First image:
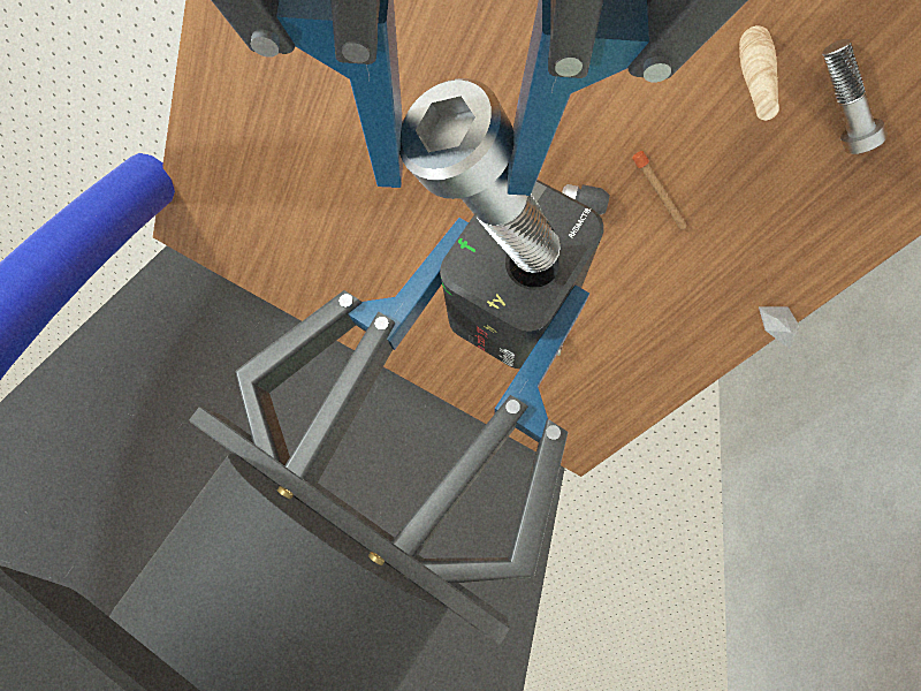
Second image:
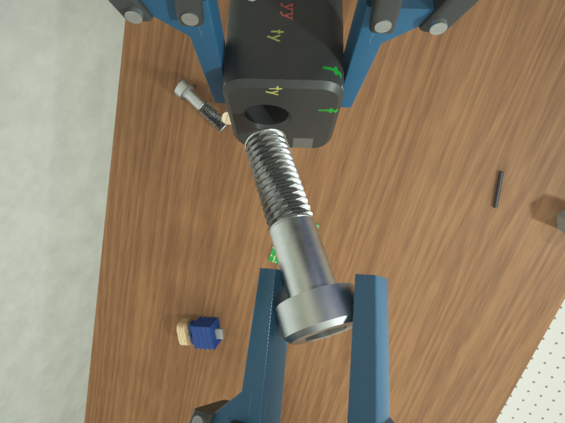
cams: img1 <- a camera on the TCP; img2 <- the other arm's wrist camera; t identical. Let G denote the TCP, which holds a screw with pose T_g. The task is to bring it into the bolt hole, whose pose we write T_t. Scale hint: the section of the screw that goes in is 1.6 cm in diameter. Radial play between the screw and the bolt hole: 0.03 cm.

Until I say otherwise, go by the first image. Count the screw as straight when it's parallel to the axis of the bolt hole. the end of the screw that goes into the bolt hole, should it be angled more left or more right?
left

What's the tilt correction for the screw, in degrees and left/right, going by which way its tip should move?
20° left

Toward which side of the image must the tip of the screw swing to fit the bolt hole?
Left

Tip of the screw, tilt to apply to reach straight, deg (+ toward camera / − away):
5°

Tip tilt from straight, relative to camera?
5° away from the camera.
